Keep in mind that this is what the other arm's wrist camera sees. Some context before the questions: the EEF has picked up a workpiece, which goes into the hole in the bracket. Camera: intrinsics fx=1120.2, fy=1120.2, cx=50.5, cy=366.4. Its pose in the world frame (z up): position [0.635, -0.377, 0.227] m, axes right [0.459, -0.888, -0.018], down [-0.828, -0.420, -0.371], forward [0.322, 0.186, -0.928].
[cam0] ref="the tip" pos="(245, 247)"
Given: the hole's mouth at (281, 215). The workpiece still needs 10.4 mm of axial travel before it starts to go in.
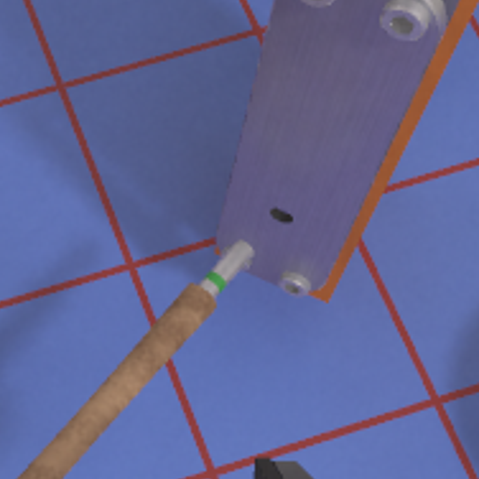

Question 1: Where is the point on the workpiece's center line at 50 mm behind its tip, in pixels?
(66, 449)

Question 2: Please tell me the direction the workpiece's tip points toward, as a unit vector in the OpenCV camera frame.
[0.65, -0.71, 0.28]

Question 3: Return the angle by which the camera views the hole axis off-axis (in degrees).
59.1°

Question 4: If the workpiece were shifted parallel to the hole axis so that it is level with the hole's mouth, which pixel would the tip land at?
(268, 202)

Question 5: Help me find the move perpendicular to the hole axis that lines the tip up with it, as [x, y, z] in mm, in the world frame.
[0.0, -3.1, -2.4]

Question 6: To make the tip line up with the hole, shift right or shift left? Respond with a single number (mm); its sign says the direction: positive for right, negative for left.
3

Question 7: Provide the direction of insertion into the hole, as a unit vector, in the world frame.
[1.00, 0.00, 0.00]

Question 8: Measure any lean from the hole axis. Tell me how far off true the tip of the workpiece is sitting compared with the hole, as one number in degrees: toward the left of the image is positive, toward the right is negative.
-13.3°

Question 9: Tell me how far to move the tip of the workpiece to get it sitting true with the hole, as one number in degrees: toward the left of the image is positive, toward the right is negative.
13.3°

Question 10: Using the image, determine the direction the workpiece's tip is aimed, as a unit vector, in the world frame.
[0.97, -0.23, 0.00]

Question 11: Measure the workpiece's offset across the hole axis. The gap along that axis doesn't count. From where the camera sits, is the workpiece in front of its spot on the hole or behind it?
in front

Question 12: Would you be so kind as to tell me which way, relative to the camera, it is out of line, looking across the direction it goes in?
Toward the camera

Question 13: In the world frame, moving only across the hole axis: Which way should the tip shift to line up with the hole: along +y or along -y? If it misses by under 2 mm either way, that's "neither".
-y

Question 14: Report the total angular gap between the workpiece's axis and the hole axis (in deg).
13.3°
